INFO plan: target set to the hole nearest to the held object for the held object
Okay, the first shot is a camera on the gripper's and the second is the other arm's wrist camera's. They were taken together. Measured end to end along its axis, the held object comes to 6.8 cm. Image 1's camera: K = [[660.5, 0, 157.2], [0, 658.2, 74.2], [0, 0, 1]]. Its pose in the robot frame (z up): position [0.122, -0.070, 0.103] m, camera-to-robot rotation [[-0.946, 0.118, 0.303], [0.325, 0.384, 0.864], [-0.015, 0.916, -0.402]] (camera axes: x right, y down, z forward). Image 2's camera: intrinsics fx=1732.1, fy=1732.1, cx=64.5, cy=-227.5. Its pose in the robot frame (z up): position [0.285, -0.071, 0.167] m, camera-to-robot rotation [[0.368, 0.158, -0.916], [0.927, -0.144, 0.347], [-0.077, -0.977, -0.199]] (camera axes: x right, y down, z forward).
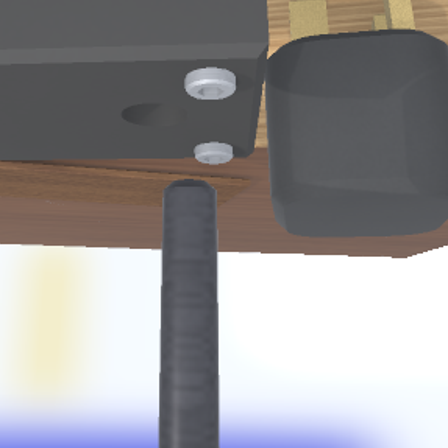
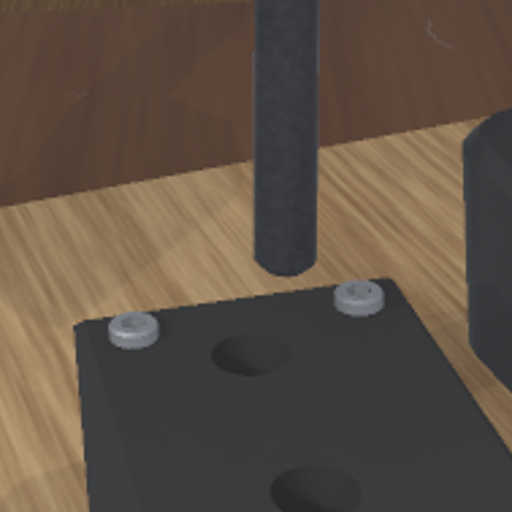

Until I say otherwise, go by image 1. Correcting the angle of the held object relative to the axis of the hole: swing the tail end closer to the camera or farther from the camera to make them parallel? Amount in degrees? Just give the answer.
3° closer
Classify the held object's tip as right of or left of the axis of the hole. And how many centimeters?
0.4 cm right
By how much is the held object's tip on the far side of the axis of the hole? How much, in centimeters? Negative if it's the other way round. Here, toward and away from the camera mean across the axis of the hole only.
0.4
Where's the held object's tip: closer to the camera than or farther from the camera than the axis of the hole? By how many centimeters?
0.4 cm farther
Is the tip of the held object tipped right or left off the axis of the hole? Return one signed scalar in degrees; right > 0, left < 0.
0
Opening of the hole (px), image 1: (155, 115)
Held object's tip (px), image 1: (189, 182)
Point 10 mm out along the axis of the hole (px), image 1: (153, 201)
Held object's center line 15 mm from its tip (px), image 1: (189, 319)
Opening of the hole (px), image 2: (251, 354)
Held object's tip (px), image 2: (284, 266)
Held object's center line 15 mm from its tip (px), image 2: (285, 125)
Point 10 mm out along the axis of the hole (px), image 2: (245, 260)
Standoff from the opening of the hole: 0.7 cm
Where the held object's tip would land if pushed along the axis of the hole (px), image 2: (288, 328)
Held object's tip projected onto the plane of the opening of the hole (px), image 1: (189, 128)
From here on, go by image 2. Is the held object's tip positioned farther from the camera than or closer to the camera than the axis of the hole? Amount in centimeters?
0.5 cm farther
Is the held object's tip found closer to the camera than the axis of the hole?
No
